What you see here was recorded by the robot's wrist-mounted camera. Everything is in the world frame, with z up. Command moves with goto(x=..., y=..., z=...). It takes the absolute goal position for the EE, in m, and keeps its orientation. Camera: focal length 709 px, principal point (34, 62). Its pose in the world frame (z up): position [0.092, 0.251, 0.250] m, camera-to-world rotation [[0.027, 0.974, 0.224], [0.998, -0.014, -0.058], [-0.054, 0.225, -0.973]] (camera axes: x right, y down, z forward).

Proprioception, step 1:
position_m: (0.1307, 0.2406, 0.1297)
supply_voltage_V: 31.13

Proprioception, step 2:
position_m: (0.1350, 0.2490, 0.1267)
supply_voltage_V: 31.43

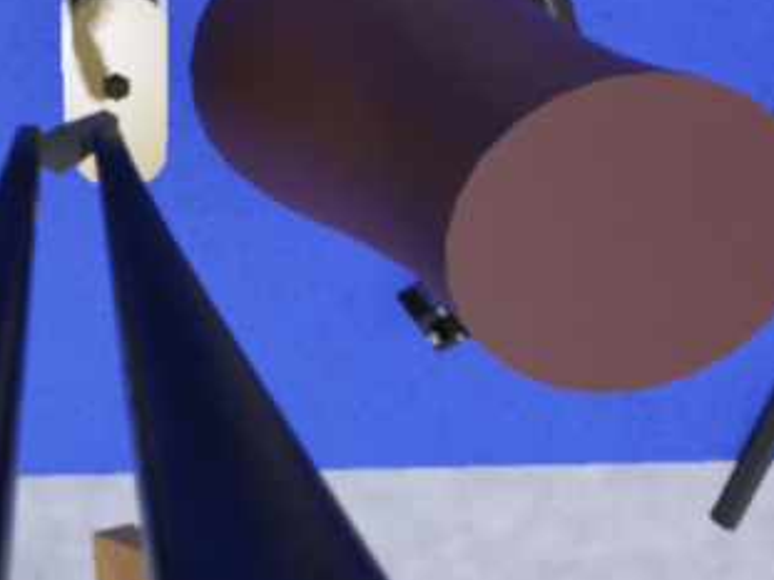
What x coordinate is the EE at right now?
0.1350 m
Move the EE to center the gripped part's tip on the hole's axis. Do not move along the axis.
goto(x=0.1305, y=0.2529, z=0.1267)
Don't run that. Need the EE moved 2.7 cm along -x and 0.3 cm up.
goto(x=0.1080, y=0.2490, z=0.1297)
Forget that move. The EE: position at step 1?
(0.1307, 0.2406, 0.1297)
